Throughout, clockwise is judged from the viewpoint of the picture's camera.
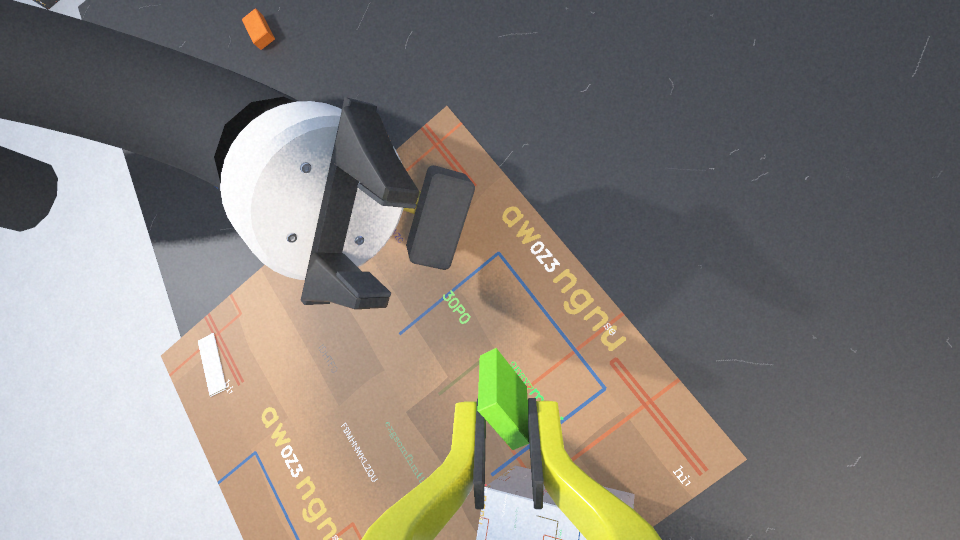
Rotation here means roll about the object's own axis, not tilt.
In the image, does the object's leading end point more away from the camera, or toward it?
Away
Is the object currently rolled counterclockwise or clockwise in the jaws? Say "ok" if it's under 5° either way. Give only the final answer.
Counterclockwise
